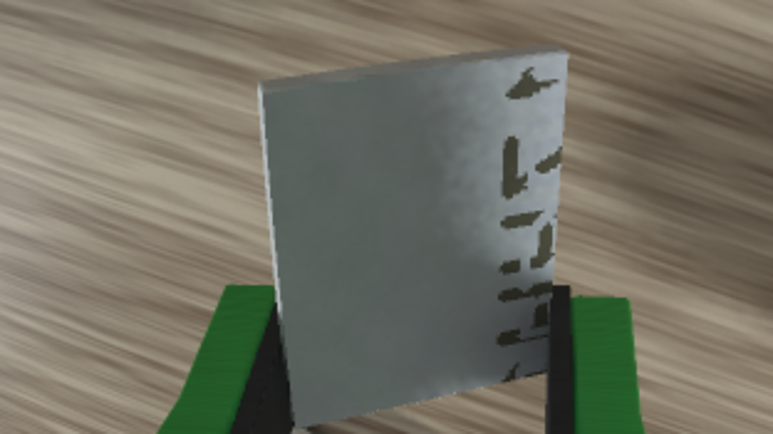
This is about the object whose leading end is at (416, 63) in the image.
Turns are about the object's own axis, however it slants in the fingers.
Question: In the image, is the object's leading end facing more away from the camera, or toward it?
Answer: toward

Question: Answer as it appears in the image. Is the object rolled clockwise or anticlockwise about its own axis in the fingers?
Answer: anticlockwise

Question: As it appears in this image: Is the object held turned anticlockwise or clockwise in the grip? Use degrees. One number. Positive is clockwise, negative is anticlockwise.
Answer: -24

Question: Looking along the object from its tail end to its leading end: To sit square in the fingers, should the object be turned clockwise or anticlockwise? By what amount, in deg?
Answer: 24° anticlockwise
